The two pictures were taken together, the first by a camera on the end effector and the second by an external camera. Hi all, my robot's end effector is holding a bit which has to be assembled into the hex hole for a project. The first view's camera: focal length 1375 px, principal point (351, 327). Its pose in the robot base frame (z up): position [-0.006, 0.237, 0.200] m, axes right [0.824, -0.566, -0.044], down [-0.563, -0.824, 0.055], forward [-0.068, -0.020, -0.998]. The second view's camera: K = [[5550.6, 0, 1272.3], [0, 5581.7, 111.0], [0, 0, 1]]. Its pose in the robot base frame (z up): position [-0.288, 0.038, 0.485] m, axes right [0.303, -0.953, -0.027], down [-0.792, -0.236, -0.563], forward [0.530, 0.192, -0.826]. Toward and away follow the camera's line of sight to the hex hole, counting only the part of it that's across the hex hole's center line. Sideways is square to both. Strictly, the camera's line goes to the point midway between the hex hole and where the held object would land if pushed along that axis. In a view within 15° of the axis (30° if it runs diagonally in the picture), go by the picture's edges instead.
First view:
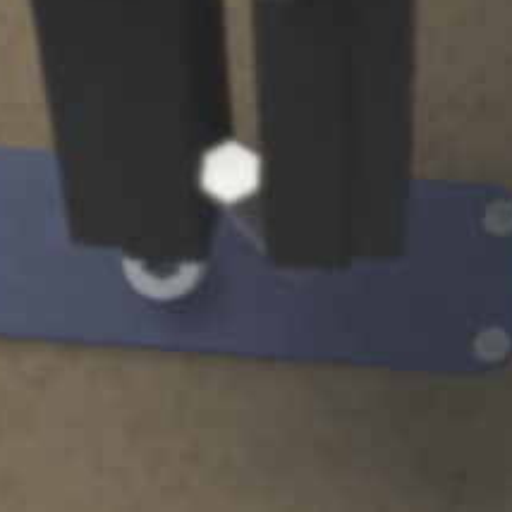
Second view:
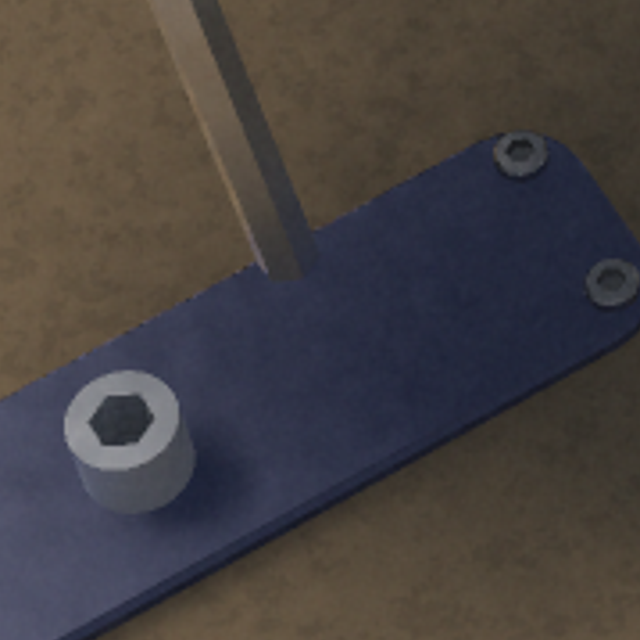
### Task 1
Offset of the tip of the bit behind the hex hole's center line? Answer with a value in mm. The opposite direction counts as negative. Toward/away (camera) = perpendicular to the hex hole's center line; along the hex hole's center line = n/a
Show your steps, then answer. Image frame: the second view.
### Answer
Tip at (290, 261), hex hole at (121, 420)
Gap along the axis ≈ 8.9 mm
Pushed straight in, it lands at (304, 306)
Its miss has a component of 46.9 px away from the viewer
Scale that way ≈ 7.84 px/mm
Offset = 46.9 / 7.84 = 6.0 mm
=> 6.0

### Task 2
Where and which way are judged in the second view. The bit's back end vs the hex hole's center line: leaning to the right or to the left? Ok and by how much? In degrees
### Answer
3° left

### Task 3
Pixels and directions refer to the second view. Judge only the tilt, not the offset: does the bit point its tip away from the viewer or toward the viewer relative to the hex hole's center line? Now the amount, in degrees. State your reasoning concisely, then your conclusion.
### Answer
If it were straight, the bit would be seen about 35° from end-on
It's seen about 42° from end-on
Its back end leans 42 - 35 = 7° away from the viewer, so its tip points toward the viewer
=> 7° toward

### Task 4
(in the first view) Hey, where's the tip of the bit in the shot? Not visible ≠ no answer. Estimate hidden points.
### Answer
(301, 261)

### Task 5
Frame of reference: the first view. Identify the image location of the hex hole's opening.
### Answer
(161, 260)

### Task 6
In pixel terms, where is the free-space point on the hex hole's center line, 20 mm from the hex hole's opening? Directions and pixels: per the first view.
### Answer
(136, 260)

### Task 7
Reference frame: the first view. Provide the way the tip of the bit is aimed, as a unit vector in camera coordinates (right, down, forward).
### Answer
[0.06, 0.07, 1.00]

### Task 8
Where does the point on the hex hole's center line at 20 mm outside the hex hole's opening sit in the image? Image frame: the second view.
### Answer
(83, 318)

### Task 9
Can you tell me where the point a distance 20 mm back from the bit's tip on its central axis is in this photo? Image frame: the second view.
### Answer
(241, 141)

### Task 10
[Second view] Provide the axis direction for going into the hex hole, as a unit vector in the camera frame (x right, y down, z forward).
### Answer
[0.03, 0.56, 0.83]

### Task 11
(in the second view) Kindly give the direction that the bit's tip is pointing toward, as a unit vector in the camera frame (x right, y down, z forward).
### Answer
[0.12, 0.63, 0.76]

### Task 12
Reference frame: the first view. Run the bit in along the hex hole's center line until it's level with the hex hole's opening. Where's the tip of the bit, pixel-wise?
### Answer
(305, 261)
